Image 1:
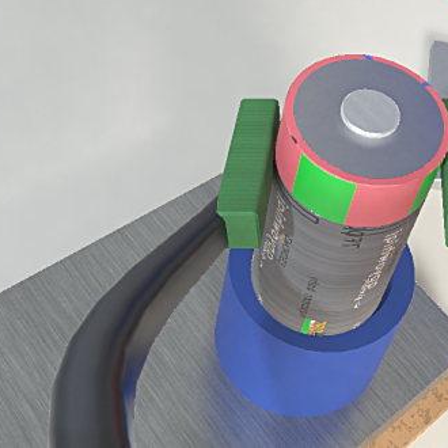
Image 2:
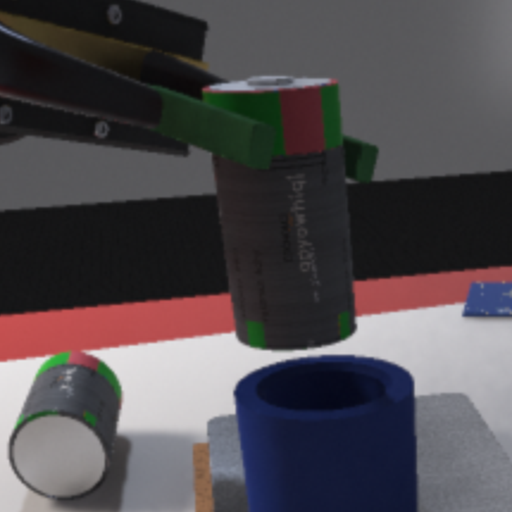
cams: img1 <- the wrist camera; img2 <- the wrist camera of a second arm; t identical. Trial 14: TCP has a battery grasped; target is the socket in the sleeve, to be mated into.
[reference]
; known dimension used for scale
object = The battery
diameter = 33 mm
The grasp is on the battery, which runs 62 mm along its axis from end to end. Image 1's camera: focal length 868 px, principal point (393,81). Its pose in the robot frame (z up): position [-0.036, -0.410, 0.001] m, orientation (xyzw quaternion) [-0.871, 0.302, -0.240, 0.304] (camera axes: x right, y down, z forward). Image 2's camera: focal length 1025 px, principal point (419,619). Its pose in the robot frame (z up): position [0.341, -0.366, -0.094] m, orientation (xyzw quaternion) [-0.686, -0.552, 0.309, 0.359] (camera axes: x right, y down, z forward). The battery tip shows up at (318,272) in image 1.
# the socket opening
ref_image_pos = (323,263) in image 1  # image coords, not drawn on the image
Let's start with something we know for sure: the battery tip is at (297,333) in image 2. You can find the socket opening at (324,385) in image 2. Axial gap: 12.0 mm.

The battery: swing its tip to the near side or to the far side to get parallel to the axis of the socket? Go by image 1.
Near side

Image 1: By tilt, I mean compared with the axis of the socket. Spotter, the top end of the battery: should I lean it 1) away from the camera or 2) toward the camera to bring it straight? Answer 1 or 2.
1

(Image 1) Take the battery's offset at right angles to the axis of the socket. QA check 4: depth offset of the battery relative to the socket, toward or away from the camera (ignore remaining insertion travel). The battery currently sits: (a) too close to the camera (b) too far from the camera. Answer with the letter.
a

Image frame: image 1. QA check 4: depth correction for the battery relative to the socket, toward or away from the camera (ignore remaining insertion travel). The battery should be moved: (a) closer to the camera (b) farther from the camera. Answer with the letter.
b

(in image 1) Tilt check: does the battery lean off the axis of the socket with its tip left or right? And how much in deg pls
0°

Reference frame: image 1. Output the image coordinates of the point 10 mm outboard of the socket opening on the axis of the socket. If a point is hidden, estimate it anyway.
(331,242)

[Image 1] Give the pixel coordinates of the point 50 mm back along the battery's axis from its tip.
(358,149)

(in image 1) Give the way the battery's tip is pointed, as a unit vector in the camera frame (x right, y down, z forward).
[-0.22, 0.66, 0.72]

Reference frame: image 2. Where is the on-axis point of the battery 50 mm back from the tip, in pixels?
(275,133)

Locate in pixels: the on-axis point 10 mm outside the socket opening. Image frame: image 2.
(321,349)

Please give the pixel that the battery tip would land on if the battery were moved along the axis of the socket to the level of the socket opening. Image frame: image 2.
(301,375)

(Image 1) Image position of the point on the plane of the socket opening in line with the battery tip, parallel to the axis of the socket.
(310,297)

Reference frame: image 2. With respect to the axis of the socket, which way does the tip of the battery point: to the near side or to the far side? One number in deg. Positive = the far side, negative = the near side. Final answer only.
-1
